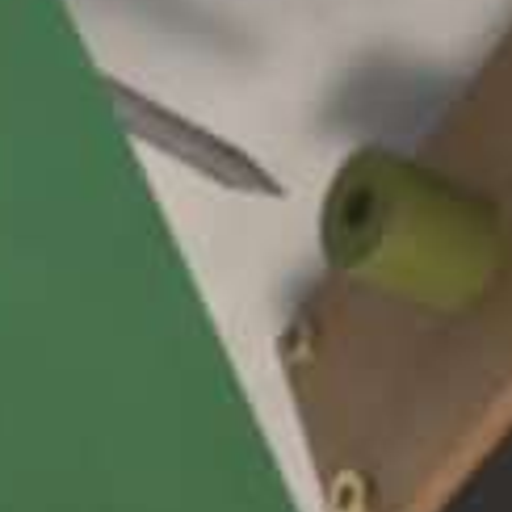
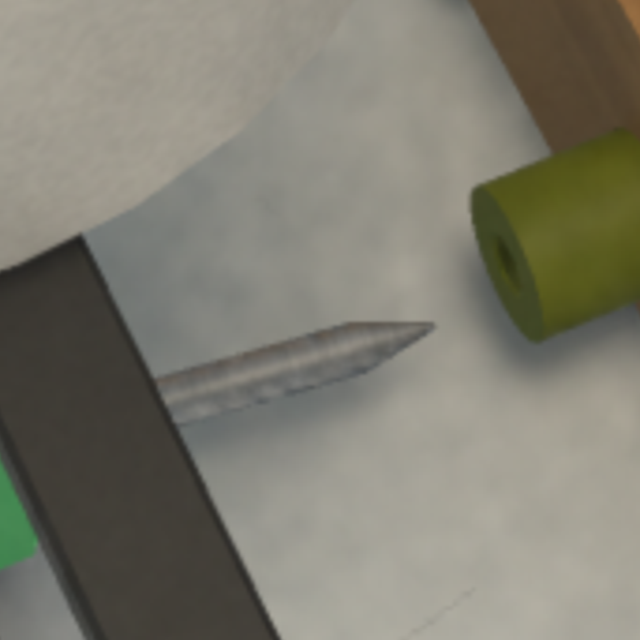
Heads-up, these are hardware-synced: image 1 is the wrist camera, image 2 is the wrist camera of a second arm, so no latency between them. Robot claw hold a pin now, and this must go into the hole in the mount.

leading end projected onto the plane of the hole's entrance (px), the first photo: (343, 220)

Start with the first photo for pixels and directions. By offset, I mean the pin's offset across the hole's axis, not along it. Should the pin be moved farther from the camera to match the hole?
No

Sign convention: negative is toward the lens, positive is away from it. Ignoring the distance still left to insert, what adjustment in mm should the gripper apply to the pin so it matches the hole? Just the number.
-1.4
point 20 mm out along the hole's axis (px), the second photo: (295, 352)
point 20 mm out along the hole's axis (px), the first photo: (203, 141)
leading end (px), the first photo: (283, 195)

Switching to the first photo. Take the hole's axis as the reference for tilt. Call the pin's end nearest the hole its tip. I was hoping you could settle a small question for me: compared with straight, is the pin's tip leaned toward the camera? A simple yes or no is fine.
No

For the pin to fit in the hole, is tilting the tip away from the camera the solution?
No
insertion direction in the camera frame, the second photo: [0.90, -0.39, 0.18]
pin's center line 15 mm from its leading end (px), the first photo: (177, 136)
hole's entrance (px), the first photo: (356, 205)
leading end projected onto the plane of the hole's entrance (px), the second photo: (519, 290)
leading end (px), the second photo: (435, 325)
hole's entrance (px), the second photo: (506, 265)
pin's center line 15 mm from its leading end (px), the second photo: (268, 373)
